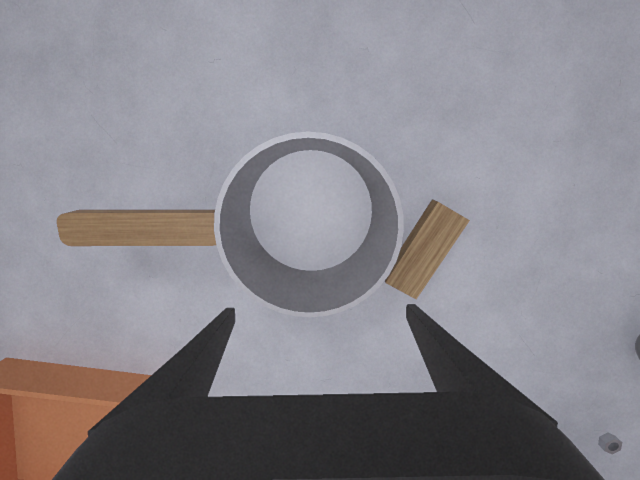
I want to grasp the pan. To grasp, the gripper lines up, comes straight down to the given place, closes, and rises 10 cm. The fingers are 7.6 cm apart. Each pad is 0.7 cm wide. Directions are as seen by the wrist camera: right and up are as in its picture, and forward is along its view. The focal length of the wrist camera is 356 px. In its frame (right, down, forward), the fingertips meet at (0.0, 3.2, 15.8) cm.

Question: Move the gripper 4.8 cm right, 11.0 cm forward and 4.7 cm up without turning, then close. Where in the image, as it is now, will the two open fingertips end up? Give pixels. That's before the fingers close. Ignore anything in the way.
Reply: (333, 220) and (434, 219)

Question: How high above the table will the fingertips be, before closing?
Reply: 2.9 cm

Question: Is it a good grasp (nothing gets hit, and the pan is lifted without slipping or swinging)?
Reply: Yes.

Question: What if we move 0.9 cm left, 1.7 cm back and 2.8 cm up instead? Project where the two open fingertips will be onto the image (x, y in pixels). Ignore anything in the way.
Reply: (202, 252) and (394, 248)

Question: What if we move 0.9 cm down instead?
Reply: (235, 335) and (406, 331)
